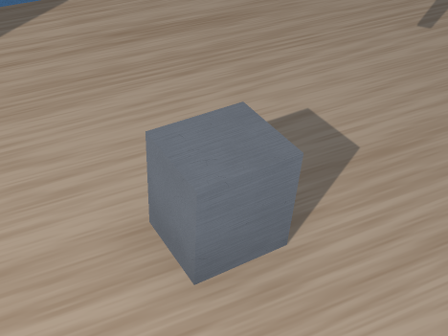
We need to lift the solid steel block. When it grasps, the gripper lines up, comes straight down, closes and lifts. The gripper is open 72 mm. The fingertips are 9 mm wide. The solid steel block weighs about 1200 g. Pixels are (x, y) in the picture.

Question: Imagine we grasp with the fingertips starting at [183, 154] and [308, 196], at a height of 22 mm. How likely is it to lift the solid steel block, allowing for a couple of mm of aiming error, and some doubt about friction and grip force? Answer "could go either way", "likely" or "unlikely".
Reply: unlikely
